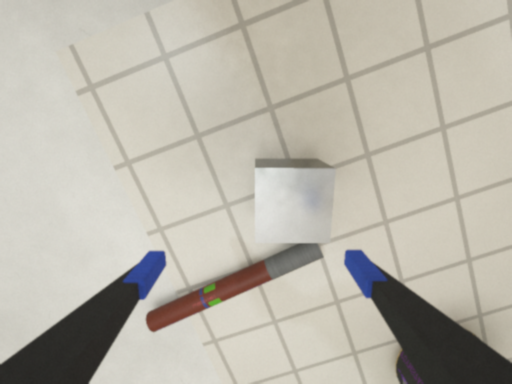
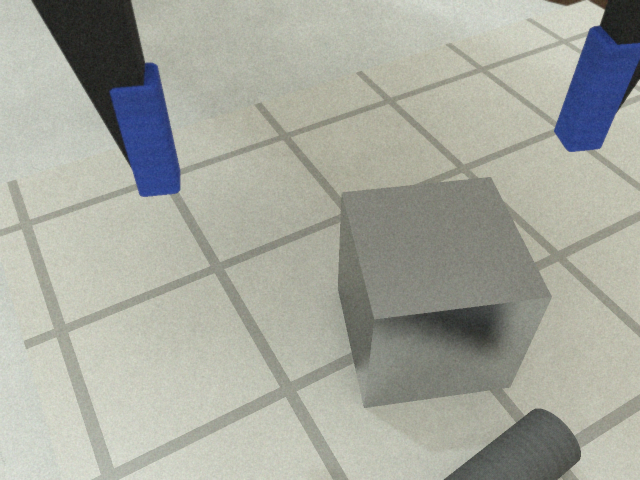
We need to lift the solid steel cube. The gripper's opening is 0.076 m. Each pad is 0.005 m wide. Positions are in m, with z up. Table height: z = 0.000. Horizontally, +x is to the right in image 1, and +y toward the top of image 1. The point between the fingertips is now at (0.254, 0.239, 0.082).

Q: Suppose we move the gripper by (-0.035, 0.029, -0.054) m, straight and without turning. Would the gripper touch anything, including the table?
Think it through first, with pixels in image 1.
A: Path of the gripper's tip: (255, 257) to (195, 170)
Height above the table: 0.082 m to 0.028 m
After 0.052 m, a finger hits the solid steel cube at (278, 194).
Answer: Yes.
